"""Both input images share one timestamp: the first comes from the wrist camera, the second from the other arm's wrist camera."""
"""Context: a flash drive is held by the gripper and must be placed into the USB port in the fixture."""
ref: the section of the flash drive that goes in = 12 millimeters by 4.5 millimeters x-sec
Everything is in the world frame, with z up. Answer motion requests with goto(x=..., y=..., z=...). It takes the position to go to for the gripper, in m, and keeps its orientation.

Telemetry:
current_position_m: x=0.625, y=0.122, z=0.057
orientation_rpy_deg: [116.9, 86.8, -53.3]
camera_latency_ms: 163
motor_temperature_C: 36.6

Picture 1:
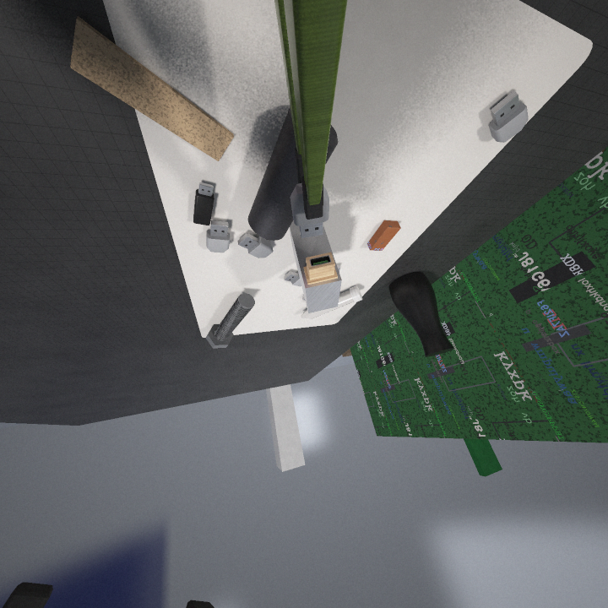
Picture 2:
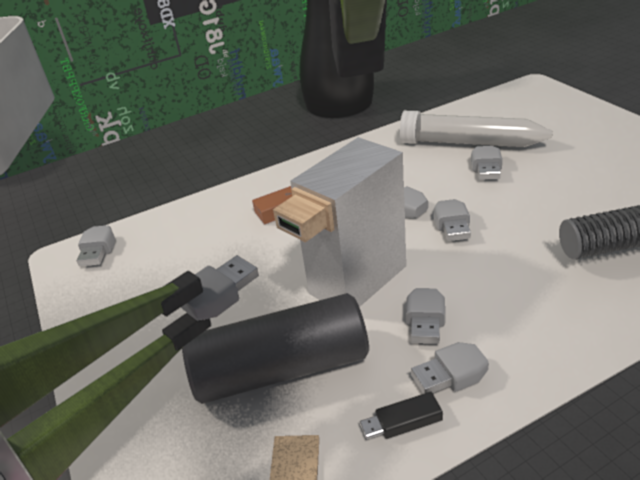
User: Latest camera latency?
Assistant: 163 ms
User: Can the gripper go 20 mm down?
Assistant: goto(x=0.625, y=0.122, z=0.037)
